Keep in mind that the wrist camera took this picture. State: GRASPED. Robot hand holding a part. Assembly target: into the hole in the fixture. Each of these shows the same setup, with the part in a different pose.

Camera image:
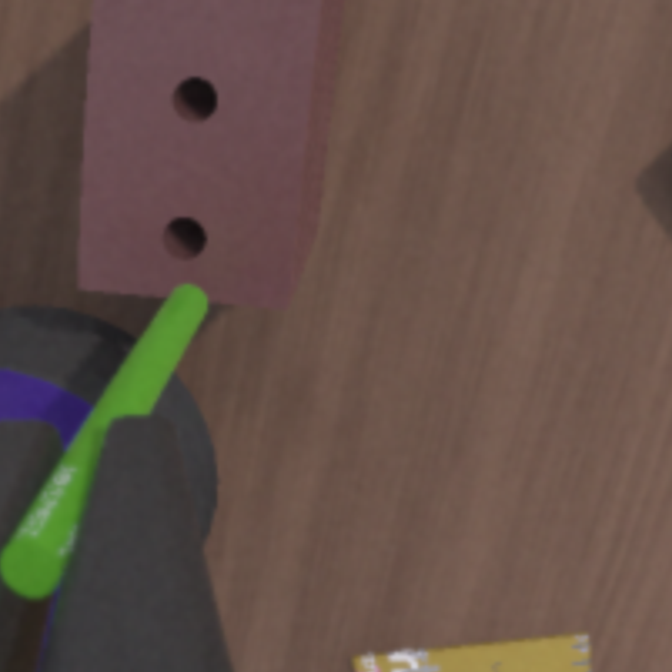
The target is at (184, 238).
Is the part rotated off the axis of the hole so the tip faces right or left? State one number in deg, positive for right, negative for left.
0
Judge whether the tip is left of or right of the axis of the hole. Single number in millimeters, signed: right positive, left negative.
0.5
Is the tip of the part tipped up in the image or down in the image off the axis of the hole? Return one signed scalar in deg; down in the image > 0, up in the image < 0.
0
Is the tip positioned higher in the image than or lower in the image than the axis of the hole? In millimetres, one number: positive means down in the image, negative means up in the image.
7.4
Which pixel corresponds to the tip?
(188, 303)
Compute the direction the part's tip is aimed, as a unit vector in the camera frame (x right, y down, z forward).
[-0.02, -0.48, 0.88]

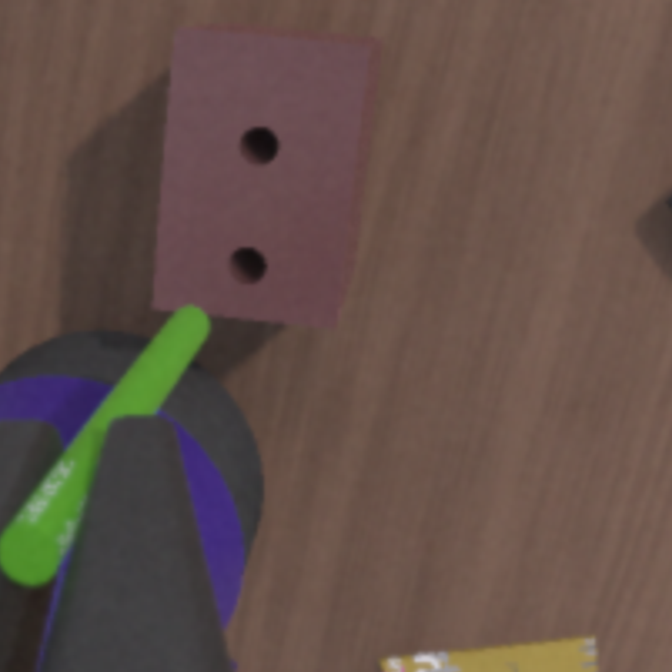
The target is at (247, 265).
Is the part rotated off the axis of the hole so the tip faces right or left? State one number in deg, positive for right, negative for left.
0
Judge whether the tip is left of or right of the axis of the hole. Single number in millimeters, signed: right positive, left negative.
-3.3
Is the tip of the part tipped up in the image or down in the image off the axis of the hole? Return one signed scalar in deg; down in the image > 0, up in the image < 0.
0
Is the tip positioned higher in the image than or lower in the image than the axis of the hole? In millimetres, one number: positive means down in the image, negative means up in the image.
1.7
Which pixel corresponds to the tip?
(190, 325)
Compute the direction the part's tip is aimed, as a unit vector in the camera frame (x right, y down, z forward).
[-0.02, -0.42, 0.91]

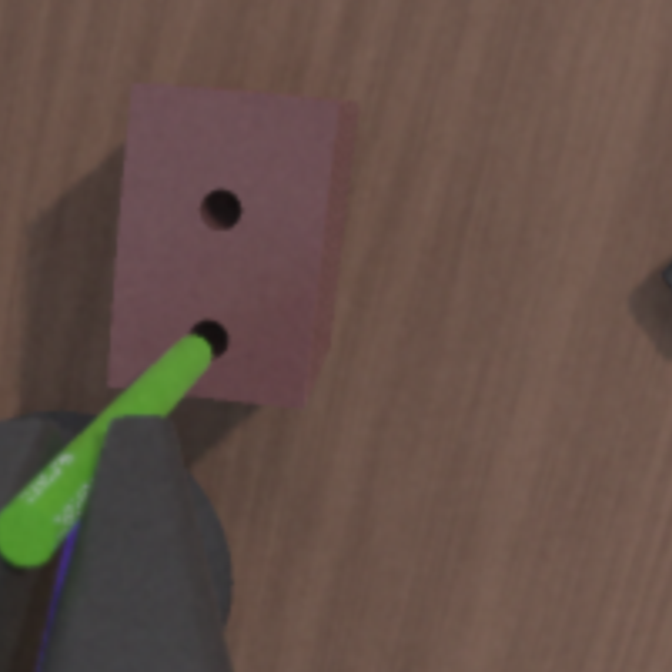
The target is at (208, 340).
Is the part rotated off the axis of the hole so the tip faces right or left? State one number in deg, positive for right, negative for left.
0
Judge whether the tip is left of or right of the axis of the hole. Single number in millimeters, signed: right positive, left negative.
0.0
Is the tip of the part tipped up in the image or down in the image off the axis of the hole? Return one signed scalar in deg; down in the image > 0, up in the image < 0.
0
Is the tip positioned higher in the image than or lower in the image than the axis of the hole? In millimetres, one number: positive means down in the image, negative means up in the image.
-0.2
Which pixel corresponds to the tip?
(192, 355)
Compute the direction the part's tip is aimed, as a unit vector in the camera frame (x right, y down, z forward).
[-0.02, -0.35, 0.94]

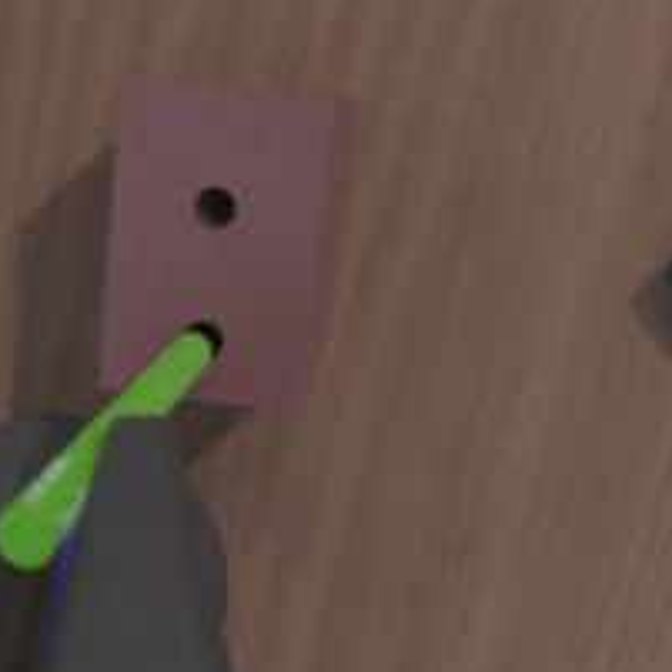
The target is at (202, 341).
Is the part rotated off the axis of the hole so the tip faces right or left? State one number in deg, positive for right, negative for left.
0
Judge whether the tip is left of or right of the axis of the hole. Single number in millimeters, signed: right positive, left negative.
0.0
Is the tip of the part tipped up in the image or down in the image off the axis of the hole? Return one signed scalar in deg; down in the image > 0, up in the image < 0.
0
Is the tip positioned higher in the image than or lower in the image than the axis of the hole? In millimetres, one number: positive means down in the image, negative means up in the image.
0.0
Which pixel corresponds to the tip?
(191, 352)
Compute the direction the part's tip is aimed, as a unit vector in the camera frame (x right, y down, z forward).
[-0.02, -0.35, 0.93]

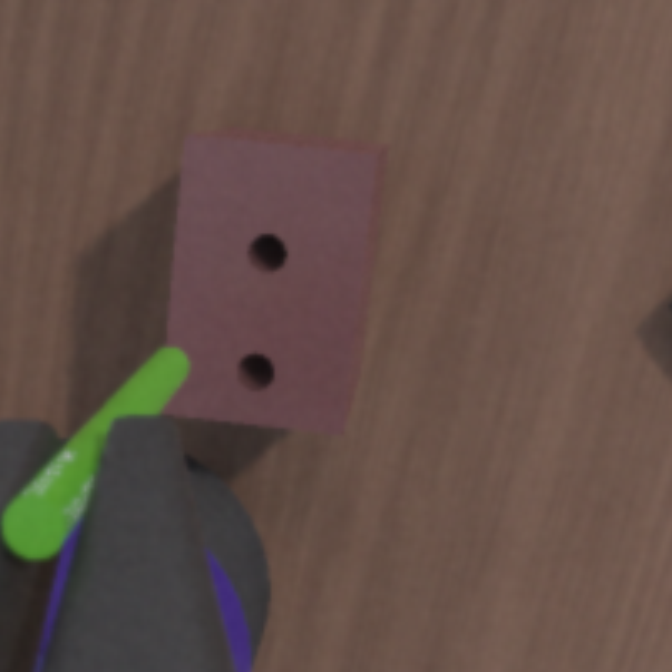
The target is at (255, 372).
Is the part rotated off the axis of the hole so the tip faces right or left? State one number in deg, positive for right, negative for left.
-3
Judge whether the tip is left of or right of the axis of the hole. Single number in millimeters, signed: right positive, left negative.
-6.9
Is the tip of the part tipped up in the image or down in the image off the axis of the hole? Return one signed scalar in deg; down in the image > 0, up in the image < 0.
2
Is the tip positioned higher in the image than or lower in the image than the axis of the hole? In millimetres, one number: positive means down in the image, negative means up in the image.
-6.4
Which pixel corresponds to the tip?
(169, 366)
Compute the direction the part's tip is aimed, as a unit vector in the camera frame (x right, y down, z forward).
[-0.08, -0.32, 0.94]

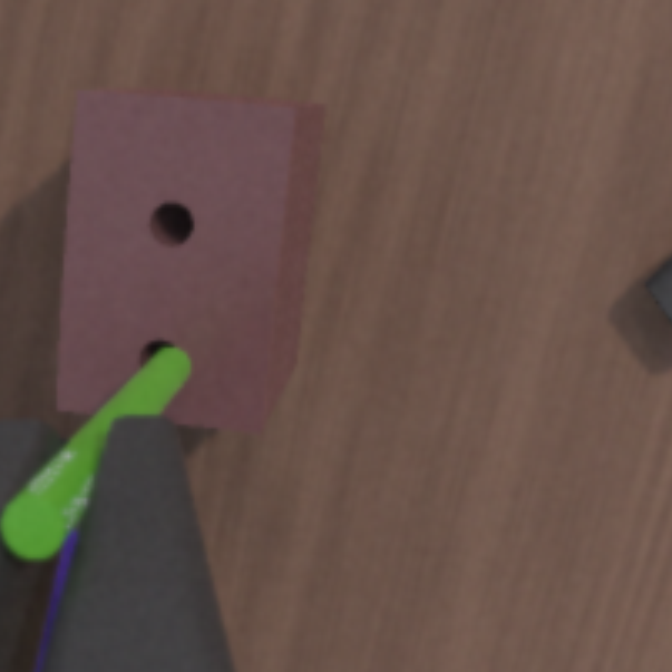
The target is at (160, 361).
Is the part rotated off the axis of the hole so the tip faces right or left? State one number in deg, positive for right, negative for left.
-3
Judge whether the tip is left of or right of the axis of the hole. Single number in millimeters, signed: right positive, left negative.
1.6
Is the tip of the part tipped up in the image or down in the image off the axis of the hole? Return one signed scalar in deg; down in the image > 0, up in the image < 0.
3
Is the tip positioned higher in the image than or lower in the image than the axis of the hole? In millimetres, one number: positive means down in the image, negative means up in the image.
0.5
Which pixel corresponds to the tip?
(171, 366)
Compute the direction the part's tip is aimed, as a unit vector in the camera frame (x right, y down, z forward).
[-0.07, -0.32, 0.94]

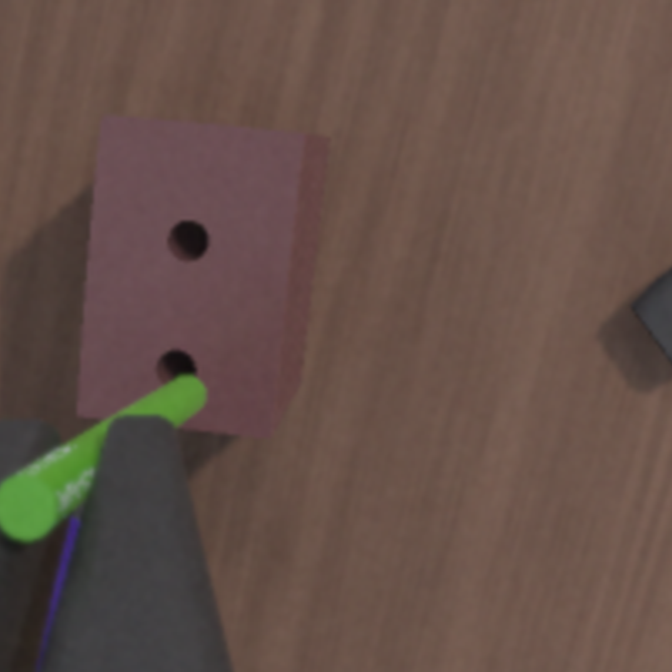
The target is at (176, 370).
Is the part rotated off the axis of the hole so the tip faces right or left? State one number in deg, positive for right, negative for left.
-1
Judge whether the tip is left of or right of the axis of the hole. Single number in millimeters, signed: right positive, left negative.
3.5
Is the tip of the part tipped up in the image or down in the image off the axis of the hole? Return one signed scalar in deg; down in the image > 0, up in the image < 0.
4
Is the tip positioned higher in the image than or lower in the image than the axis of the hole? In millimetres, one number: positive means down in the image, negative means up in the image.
1.3
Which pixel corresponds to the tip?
(187, 394)
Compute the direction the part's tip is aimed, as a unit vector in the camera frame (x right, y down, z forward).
[-0.04, -0.24, 0.97]

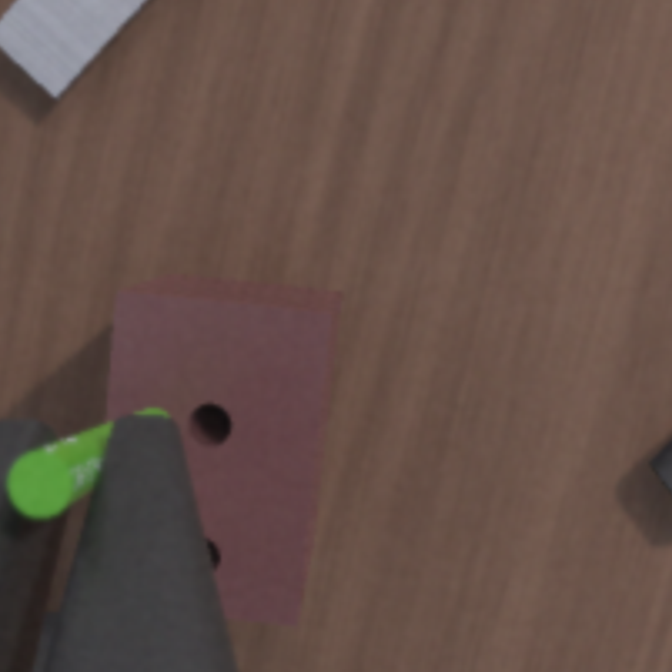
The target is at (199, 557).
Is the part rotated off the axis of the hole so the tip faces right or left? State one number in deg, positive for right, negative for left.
-3
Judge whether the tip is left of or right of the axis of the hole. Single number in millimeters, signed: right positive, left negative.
-4.8
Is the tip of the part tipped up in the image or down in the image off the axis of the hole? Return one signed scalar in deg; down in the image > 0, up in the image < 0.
7
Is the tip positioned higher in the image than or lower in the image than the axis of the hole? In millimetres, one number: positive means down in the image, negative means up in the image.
-16.9
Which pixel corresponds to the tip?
(153, 427)
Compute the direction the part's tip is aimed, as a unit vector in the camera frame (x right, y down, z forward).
[-0.13, -0.16, 0.98]
